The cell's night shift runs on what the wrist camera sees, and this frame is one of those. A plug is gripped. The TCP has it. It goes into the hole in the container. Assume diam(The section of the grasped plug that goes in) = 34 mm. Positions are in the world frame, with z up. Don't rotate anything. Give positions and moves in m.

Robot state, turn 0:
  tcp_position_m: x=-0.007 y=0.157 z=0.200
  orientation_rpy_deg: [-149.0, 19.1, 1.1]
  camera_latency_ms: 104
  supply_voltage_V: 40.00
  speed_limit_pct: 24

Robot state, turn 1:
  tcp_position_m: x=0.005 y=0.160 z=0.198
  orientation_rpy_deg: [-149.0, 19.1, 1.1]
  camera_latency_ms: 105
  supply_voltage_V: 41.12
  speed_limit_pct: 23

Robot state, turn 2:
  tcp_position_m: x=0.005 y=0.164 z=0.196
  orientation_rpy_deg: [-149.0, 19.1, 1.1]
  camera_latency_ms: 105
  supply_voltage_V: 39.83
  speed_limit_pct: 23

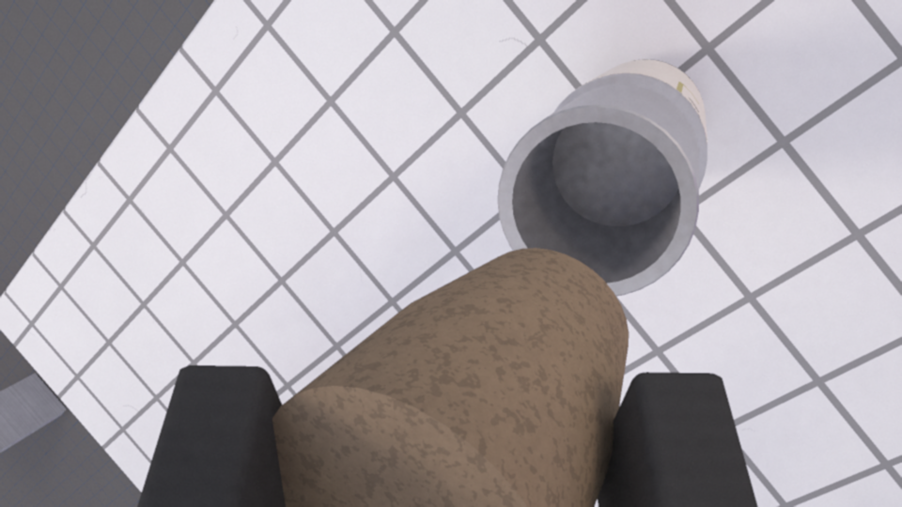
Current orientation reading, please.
[-149.0, 19.1, 1.1]
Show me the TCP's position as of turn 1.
x=0.005 y=0.160 z=0.198
